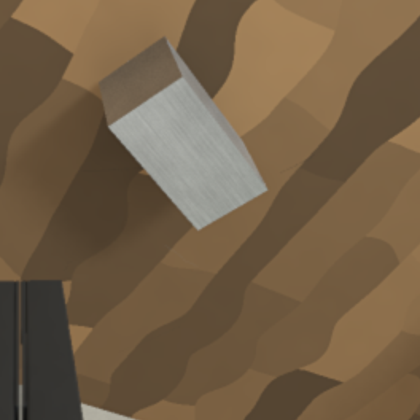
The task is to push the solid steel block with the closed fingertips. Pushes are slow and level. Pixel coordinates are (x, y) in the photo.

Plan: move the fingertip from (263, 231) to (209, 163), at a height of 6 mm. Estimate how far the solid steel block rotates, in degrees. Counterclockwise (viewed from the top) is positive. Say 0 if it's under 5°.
0
